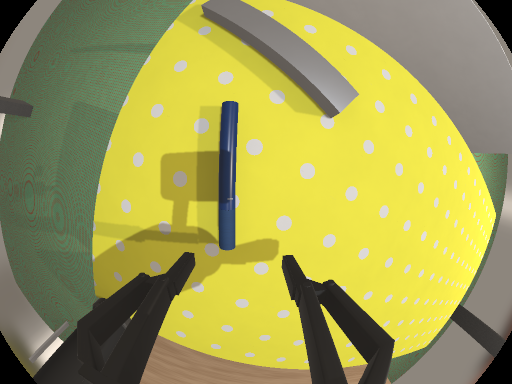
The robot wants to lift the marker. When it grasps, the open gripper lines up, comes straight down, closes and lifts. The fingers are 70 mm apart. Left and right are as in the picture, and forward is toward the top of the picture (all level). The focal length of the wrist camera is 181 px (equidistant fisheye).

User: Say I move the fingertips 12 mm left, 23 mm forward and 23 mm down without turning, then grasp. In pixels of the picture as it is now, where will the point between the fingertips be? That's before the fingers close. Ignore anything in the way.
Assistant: [225, 225]

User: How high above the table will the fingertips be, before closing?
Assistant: 25 mm

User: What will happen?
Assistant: The fingers miss it, and close on air.

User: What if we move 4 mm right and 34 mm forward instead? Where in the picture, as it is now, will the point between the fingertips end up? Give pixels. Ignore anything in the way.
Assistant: [241, 220]

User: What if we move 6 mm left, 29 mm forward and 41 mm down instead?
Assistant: [234, 213]

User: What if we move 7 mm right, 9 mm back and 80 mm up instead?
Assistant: [242, 357]

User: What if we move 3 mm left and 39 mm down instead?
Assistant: [237, 242]

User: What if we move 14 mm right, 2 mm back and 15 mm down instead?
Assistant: [255, 255]

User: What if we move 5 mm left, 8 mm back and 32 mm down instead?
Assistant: [235, 252]

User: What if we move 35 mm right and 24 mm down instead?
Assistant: [277, 248]
